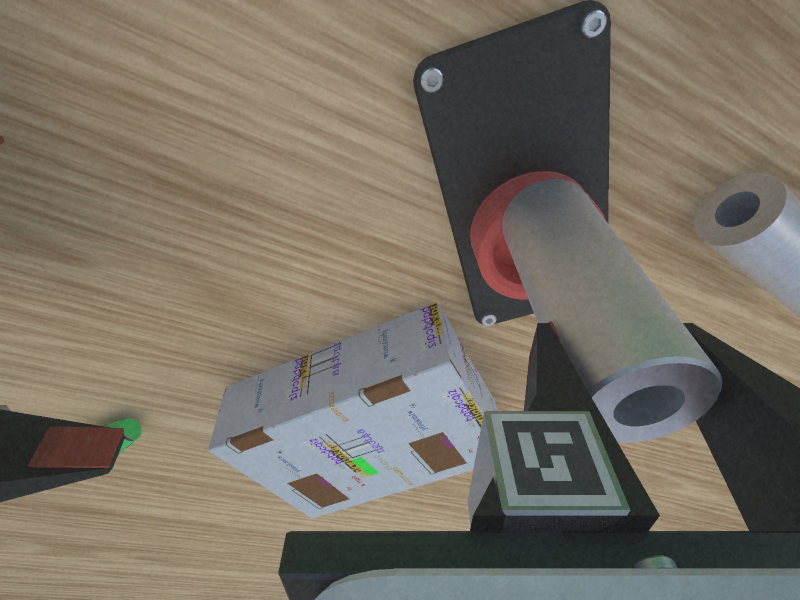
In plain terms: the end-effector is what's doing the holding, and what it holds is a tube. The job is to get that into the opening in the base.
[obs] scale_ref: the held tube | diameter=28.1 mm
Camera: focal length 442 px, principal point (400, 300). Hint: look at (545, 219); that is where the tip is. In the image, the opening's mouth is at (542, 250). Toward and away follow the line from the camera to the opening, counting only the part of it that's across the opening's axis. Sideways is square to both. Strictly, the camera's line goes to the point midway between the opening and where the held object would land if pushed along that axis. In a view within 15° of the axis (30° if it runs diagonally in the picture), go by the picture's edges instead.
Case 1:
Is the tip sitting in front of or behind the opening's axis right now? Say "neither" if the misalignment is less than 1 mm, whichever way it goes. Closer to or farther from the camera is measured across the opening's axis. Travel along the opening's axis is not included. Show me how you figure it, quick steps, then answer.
Tip at (545, 219), opening at (542, 250)
Gap along the axis ≈ 1.0 mm
Pushed straight in, it lands at (544, 217)
Its miss has a component of 27.9 px toward the viewer
Scale that way ≈ 2.31 px/mm
Offset = 27.9 / 2.31 = 12.1 mm
Answer: in front
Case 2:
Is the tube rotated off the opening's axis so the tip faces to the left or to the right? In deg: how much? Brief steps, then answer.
Tip at (545, 219)
50 mm back along its center line: (604, 325)
If it were straight, that would be at (611, 325)
The difference has a component of 6.9 px to the left
At about 4.45 px/mm, that's 6.9 / 4.45 = 1.6 mm
Its tail end leans asin(1.6 / 50) = 2° that way, so its tip points to the right
Answer: right, 2 degrees
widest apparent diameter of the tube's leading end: 92 px
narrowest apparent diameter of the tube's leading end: 69 px
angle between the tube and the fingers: 4 degrees
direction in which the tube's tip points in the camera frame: [-0.04, -0.65, 0.76]
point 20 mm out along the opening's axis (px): (562, 286)
